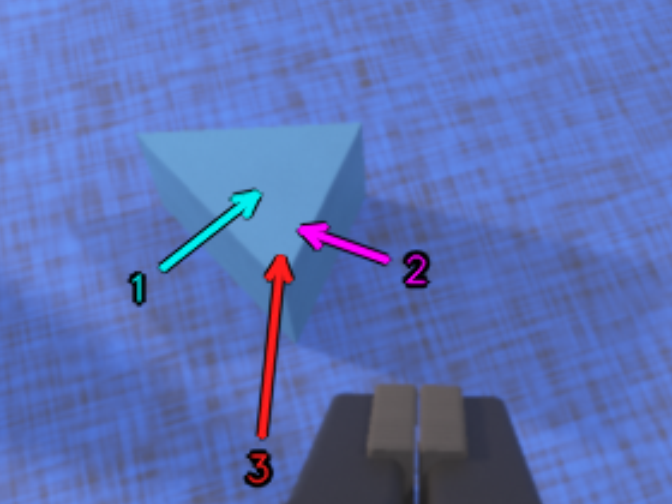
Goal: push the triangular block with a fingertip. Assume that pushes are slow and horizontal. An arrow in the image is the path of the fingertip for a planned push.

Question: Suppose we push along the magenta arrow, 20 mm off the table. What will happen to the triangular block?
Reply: It slides along with almost no turn.
